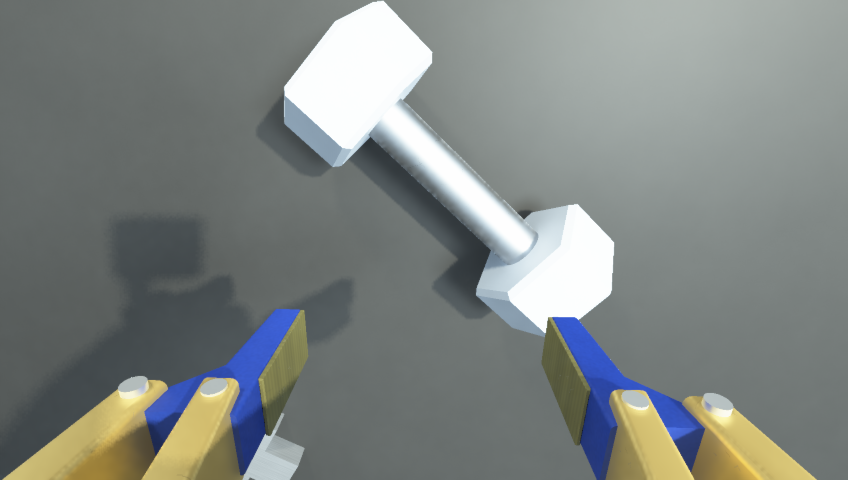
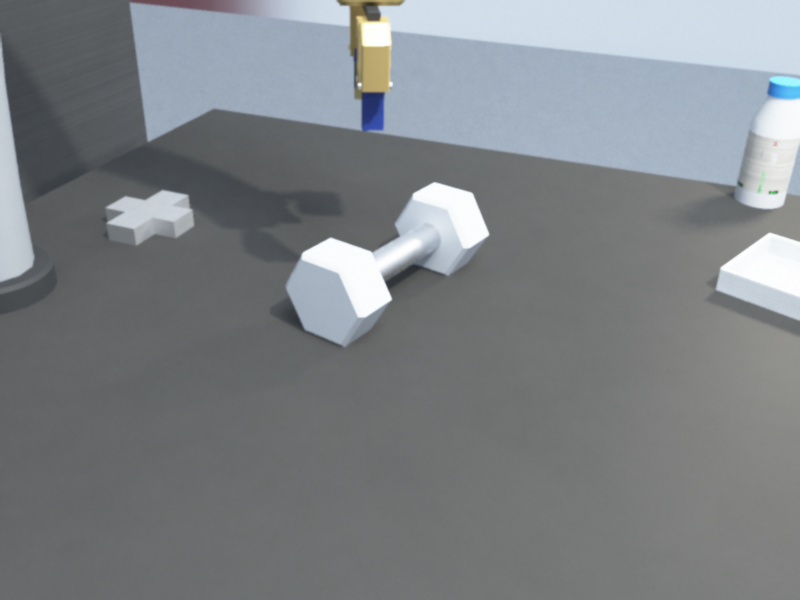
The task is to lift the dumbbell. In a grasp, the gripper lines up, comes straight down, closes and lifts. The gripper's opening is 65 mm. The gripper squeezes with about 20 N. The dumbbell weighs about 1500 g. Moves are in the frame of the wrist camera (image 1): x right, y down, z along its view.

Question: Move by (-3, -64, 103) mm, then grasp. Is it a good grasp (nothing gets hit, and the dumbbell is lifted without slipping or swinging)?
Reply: No.

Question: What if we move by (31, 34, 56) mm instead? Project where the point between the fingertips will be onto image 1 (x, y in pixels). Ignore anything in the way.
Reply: (500, 387)

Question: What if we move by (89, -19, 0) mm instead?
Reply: (750, 266)

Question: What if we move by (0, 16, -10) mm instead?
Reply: (424, 410)

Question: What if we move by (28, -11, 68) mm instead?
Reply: (487, 274)

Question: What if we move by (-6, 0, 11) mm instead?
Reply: (404, 328)

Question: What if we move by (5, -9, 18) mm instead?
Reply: (439, 294)

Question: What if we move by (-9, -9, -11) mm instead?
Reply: (389, 310)
